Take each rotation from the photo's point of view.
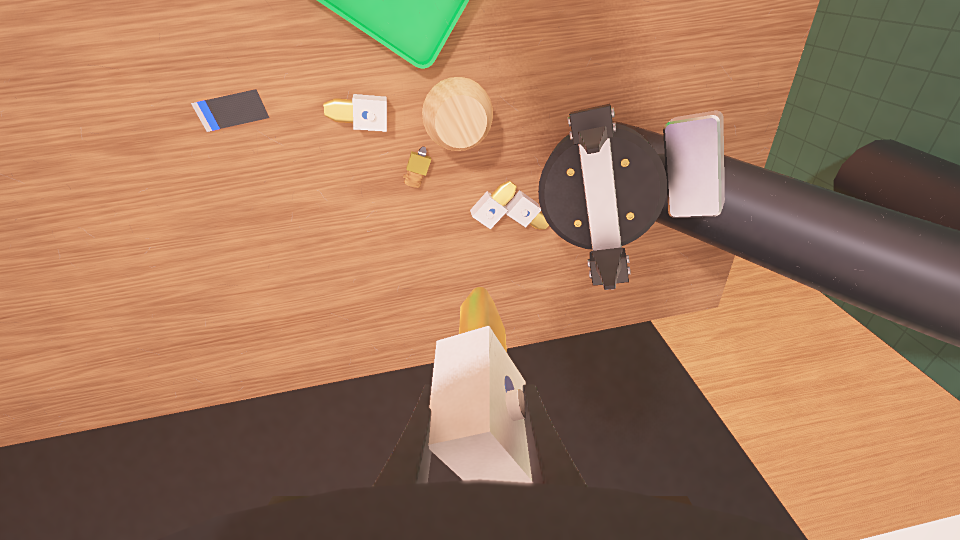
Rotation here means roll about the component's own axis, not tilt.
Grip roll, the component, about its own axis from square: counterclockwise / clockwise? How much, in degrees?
counterclockwise, 24.2°
